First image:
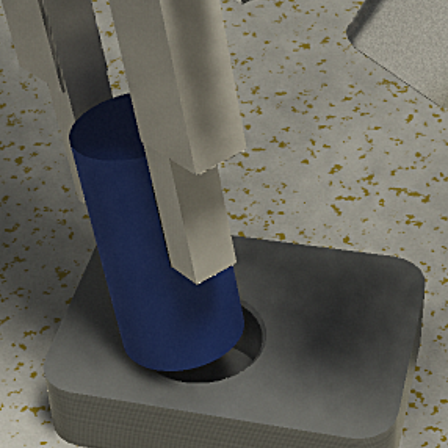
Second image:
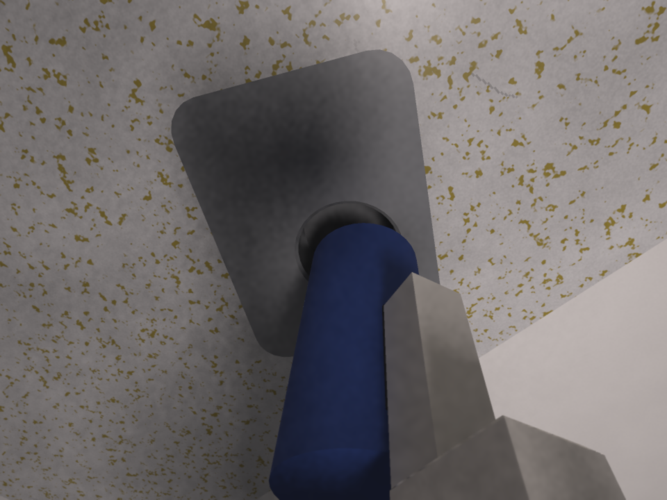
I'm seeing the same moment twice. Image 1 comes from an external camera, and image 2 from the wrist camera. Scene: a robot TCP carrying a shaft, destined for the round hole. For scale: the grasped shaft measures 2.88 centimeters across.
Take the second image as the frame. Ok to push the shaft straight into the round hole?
No. Swing the shaft's tail end 3° right and 10° closer to the camera, pivoting on its tip. Move the shaft 4 mm left and 2 mm closer to the camera. Then slide it straight in.
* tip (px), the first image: (183, 331)
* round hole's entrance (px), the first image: (200, 335)
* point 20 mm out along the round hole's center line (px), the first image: (196, 273)
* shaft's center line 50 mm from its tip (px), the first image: (141, 149)
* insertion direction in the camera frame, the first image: [0.09, 0.72, 0.69]
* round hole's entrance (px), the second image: (348, 252)
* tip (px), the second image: (364, 266)
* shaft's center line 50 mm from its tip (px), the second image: (360, 451)
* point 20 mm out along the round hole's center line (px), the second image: (349, 291)
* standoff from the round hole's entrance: 4 mm
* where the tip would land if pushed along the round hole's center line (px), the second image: (363, 259)
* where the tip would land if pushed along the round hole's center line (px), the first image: (184, 344)
